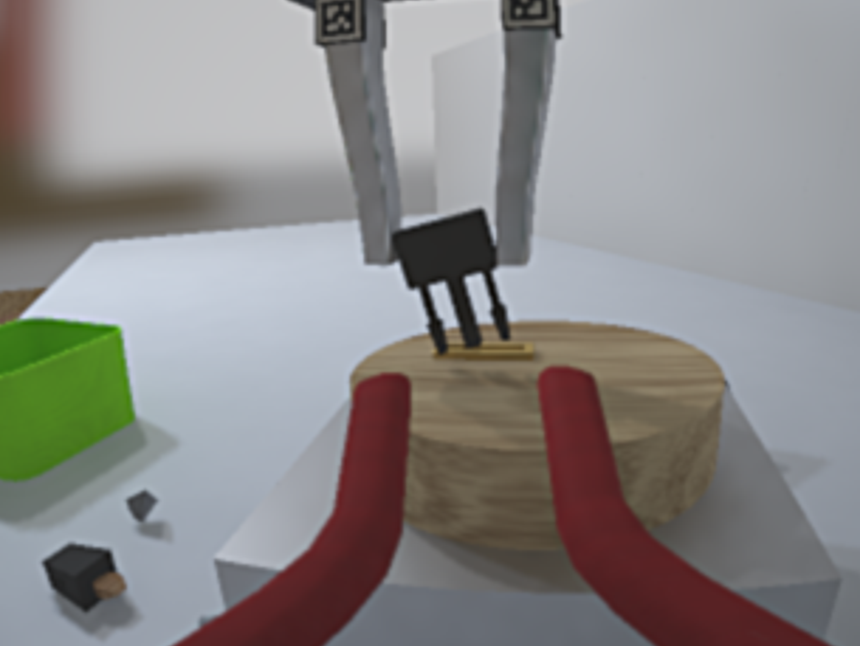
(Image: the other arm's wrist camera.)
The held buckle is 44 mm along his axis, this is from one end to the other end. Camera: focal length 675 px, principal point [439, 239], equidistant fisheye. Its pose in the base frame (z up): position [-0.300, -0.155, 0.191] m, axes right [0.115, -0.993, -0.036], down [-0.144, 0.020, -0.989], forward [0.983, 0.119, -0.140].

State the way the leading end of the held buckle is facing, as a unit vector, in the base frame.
[0.03, -0.25, -0.97]
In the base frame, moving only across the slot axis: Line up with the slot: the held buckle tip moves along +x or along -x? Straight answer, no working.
+x
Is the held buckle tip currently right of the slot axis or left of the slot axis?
left
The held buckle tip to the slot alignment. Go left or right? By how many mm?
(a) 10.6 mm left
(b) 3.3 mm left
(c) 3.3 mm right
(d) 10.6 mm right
c
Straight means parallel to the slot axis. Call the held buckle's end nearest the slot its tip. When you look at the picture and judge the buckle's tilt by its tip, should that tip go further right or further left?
The tip should go further left.
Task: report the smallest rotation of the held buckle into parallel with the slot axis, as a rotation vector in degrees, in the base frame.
[15, 2, 0]
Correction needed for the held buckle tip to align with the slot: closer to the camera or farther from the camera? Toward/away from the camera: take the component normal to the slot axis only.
farther
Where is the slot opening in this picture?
[484, 347]
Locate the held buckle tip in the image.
[474, 345]
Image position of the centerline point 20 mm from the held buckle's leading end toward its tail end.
[458, 290]
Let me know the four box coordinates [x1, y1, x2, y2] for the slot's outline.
[443, 344, 524, 349]
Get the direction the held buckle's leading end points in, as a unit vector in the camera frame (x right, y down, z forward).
[0.29, 0.95, 0.14]
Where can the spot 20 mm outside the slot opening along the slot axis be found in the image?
[482, 292]
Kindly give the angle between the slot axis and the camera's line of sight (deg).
73
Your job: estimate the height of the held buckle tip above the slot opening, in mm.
4.7
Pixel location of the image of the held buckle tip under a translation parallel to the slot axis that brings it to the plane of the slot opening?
[475, 358]
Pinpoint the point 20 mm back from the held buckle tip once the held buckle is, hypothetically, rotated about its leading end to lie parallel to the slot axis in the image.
[473, 288]
